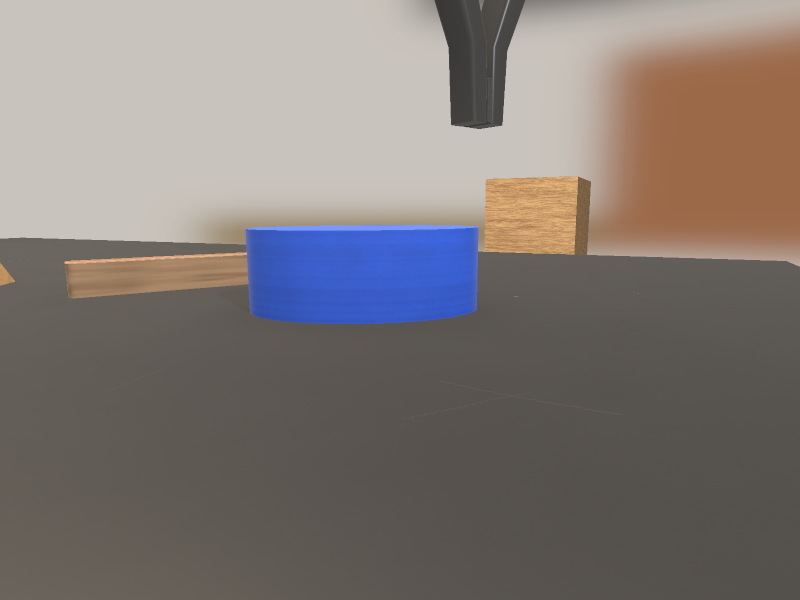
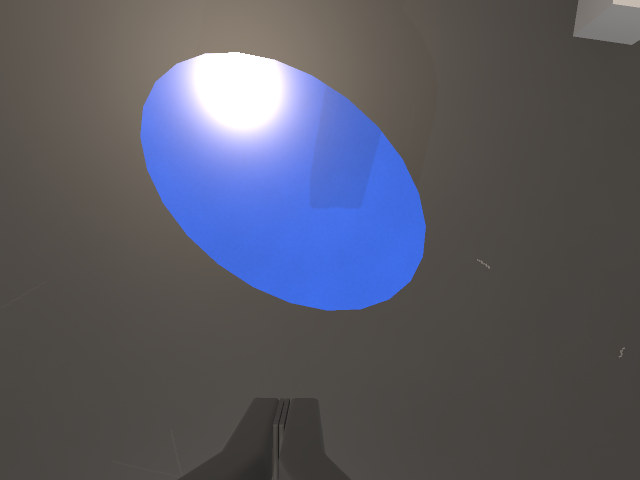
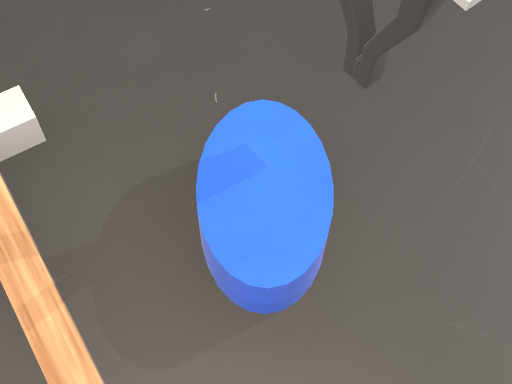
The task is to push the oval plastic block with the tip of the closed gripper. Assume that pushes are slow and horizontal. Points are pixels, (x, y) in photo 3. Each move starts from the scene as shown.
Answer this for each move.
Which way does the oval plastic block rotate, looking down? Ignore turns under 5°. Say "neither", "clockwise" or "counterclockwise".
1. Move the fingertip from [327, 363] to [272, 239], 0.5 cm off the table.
neither
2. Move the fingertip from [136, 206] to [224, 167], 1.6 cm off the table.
clockwise
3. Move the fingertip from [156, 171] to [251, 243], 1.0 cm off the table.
counterclockwise
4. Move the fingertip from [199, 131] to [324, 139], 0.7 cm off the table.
clockwise
